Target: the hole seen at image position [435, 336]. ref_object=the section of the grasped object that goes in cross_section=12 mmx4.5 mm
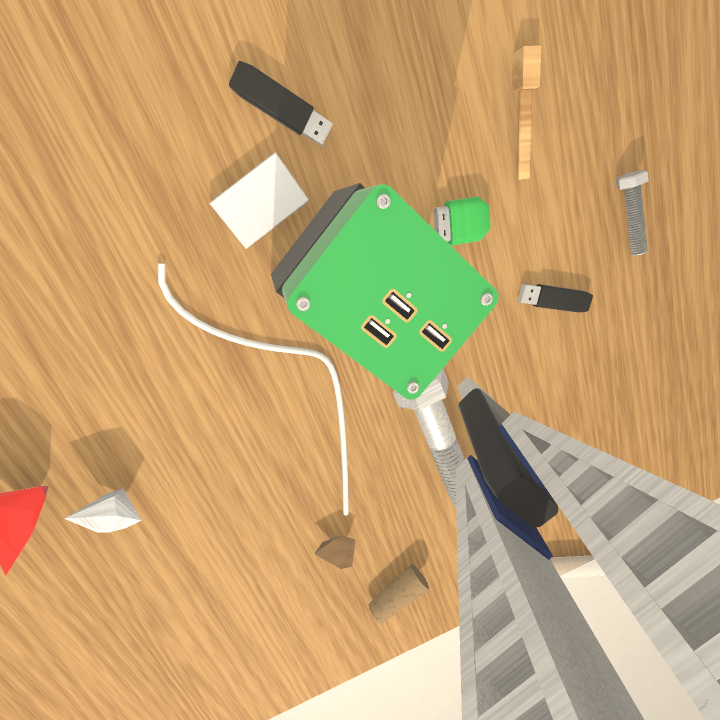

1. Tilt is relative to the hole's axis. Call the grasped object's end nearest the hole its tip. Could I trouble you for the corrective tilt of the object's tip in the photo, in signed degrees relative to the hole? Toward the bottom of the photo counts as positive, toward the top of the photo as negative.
+2°
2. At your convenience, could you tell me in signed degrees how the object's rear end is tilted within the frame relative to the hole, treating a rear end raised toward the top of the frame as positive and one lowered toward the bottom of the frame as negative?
-2°
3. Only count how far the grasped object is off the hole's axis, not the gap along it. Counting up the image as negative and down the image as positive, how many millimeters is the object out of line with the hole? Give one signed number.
+6 mm
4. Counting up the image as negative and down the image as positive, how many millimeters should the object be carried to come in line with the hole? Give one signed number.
-6 mm
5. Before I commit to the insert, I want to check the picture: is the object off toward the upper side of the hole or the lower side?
It's off toward the lower side in the picture.
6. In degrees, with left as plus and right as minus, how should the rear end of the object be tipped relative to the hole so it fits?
-16°
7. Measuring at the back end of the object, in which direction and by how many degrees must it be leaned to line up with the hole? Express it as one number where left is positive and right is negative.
-16°
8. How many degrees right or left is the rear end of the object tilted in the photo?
16° left.
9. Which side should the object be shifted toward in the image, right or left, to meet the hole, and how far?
Right, 5 mm
